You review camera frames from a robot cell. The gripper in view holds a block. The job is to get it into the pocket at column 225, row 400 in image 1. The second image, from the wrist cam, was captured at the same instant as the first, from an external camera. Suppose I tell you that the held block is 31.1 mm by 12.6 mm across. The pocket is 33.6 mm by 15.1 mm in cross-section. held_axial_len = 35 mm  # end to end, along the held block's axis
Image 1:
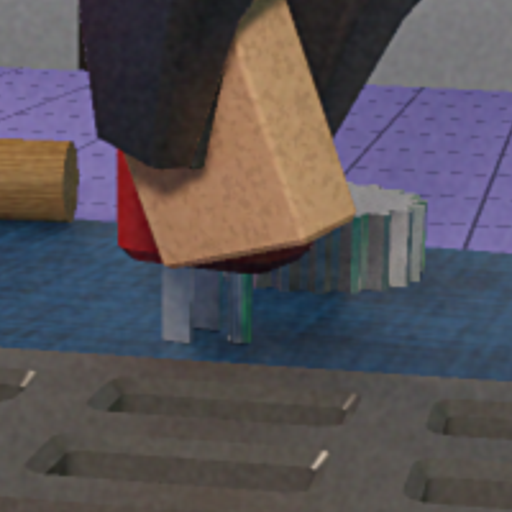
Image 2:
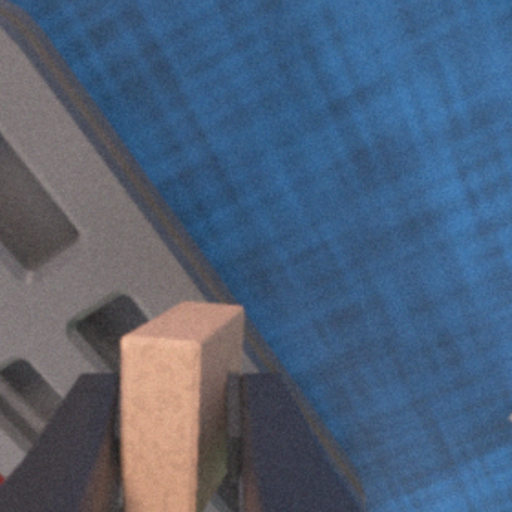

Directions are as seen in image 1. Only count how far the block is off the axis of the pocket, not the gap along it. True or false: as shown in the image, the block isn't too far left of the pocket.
True
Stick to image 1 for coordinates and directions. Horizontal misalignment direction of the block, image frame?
right
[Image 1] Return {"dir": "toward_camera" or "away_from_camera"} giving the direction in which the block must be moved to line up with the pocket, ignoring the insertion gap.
{"dir": "toward_camera"}
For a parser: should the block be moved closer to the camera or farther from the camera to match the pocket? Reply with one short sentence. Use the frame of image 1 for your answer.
It should be moved closer to the camera.
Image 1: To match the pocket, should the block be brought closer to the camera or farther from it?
Closer
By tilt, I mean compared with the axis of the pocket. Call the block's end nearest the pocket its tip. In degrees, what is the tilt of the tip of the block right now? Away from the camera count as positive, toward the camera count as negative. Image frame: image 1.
-3°
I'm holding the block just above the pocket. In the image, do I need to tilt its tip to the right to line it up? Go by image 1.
No
